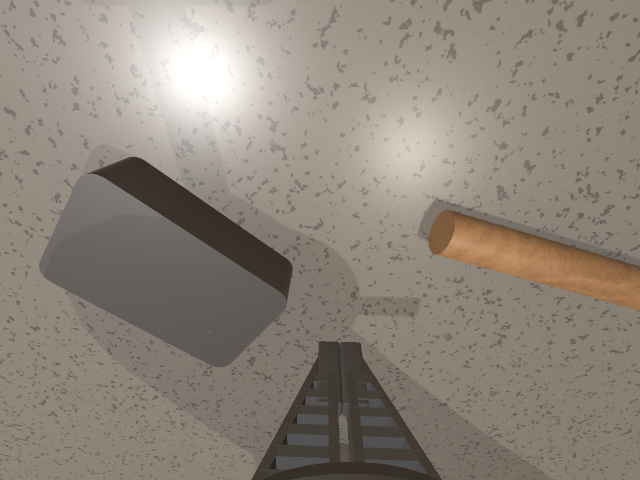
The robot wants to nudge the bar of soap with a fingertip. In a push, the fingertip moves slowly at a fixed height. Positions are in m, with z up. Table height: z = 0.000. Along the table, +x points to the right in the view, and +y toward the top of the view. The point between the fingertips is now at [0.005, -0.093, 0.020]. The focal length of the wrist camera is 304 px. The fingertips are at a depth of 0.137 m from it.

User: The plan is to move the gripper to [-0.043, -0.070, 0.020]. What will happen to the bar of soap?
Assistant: It slides along with almost no turn.

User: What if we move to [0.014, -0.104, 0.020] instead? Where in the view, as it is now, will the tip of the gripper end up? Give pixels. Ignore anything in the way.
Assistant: [357, 365]

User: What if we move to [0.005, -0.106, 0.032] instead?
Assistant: [339, 389]

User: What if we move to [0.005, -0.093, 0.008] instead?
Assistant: [338, 327]
